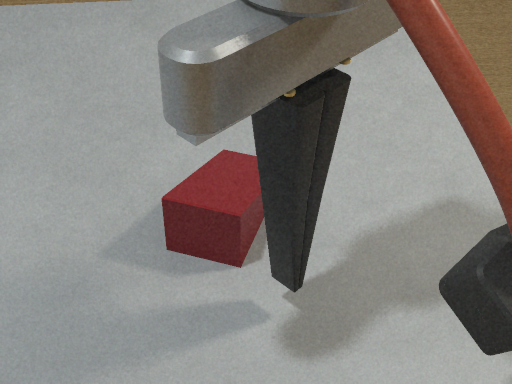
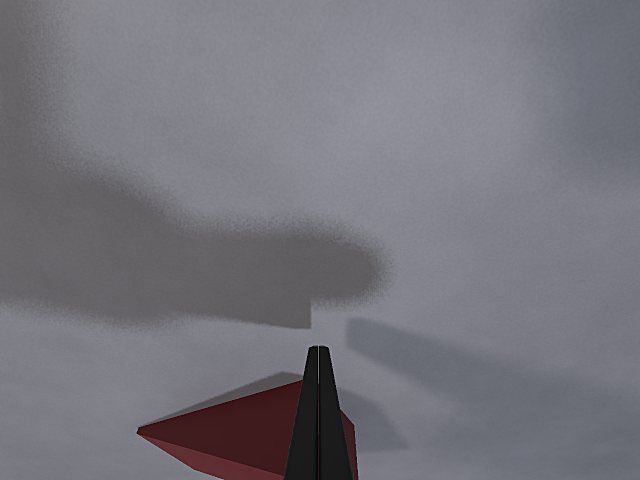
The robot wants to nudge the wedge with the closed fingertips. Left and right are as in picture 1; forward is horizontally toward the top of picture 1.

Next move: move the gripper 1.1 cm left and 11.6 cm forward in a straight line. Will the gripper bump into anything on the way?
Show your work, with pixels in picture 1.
Path of the gripper's tip: [286, 283] to [264, 149]
Height above the table: 1.7 cm to 1.7 cm
After 5.8 cm, a finger hits the wedge at [259, 193].
Answer: Yes.
